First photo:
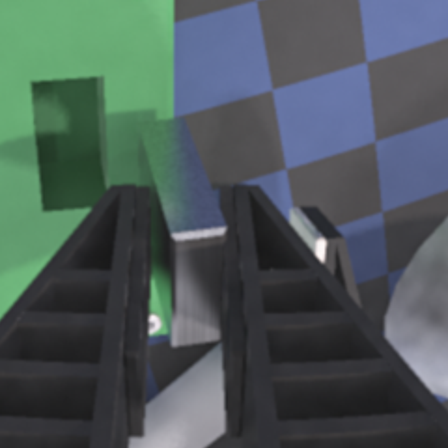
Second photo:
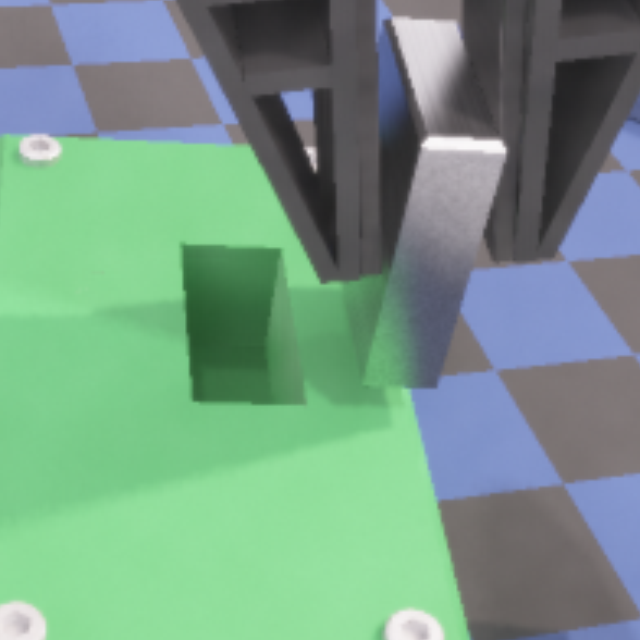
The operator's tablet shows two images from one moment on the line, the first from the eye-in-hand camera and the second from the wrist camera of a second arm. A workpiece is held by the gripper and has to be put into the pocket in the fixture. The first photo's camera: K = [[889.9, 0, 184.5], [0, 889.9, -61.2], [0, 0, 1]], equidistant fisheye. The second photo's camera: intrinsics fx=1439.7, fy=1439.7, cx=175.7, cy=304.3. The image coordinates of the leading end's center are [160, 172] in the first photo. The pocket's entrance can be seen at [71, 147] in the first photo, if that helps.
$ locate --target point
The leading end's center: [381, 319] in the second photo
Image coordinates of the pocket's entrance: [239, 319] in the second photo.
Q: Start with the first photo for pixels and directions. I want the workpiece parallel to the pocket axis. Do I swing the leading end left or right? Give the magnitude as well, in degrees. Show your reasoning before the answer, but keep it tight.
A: Leading end at [160, 172]
20 mm back along its center line: [185, 252]
If it were straight, that would be at [184, 251]
The difference has a component of 1.3 px right
At about 7.05 px/mm, that's 1.3 / 7.05 = 0.2 mm
Its back end leans asin(0.2 / 20) = 1° that way, so its leading end points left
Final answer: right, 1°
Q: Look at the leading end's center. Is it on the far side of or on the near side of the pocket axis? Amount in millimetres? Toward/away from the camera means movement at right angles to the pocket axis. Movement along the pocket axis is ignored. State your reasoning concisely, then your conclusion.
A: The first photo: leading end at [160, 172], pocket at [71, 147]
The second photo: leading end at [381, 319], pocket at [239, 319]
Let g be the gap along the axis, d the offset away from the first photo's camera, and s the offset to the right in the first photo
s ≈ 13.1 mm
In the first photo it looks 6.1 mm out along the axis: 0.55 g + 0.83 d - 0.07 s = 6.1
In the second photo it looks 2.2 mm out along the axis: 0.76 g - 0.61 d + 0.2 s = 2.2
Solving: g = 4.1 mm, d = 5.8 mm
Final answer: far side, 5.8 mm
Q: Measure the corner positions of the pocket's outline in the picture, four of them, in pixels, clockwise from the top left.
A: [30, 81], [104, 75], [110, 206], [42, 212]
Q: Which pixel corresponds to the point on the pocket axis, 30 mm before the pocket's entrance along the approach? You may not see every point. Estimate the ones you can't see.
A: [90, 268]
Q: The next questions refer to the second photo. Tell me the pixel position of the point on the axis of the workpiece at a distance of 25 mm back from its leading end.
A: [433, 112]
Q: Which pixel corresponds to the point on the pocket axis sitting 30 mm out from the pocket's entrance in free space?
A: [277, 71]
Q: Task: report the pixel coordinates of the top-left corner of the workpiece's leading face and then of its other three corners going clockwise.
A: [339, 256], [395, 259], [427, 388], [366, 386]
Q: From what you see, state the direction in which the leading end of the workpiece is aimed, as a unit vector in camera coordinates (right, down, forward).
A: [-0.10, 0.76, 0.65]
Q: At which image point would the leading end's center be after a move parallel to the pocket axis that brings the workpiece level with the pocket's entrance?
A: [374, 349]
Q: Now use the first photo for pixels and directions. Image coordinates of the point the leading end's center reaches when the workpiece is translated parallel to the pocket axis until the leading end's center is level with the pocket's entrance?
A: [156, 159]
